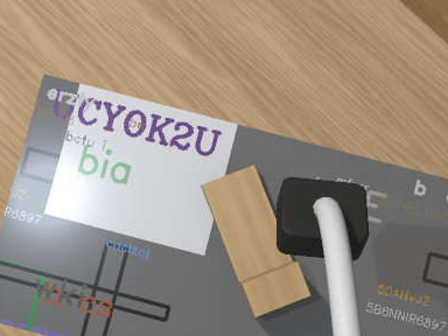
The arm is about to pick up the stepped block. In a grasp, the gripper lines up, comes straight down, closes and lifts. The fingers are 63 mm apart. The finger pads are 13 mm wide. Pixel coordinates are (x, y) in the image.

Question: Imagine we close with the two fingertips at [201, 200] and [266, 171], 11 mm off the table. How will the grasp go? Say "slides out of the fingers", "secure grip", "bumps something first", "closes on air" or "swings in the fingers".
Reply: secure grip
